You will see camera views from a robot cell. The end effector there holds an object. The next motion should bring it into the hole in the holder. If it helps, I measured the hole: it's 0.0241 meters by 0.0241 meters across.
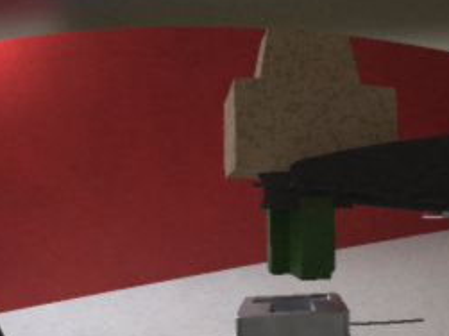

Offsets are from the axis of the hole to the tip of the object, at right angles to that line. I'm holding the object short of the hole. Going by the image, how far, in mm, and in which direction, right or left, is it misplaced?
5.3 mm, right
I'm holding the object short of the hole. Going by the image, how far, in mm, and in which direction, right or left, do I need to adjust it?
5.3 mm, left
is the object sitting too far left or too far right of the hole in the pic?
too far right
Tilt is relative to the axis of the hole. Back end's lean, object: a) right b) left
a
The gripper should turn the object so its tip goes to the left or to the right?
So the tip goes to the right.
